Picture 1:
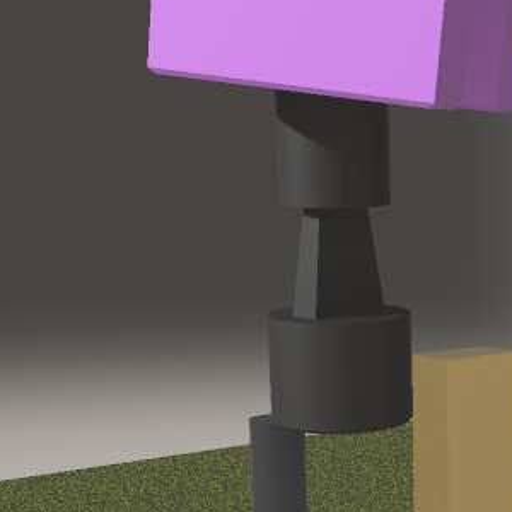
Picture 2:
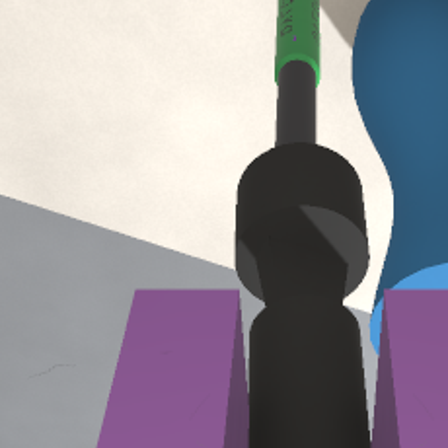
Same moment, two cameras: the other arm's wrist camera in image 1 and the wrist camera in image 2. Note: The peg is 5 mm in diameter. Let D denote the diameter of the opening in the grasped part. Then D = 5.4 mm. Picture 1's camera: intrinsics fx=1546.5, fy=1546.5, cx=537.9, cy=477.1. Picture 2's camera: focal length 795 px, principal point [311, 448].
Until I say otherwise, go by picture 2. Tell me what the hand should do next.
Shift the grasped part 0.5 mm to the left and 6.7 mm away from the viewer. Then guide it straight on.
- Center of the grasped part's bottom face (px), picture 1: [343, 419]
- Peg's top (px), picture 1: [277, 418]
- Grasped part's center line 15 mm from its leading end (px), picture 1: [337, 250]
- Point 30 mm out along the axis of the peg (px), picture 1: [265, 77]
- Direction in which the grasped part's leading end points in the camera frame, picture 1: [0.00, 0.97, 0.25]
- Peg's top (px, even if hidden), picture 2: [294, 247]
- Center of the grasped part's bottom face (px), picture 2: [299, 196]
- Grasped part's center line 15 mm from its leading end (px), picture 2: [303, 303]
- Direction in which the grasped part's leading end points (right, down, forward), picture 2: [-0.03, -0.81, 0.58]
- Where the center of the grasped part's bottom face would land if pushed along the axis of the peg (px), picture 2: [299, 194]
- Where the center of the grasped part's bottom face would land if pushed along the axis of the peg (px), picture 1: [343, 423]
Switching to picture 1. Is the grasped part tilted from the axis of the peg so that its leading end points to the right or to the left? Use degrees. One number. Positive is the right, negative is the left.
0.5
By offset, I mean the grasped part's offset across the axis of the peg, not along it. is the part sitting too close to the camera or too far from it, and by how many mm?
too close to the camera, 3.3 mm
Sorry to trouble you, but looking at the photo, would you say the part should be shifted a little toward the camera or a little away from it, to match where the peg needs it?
away
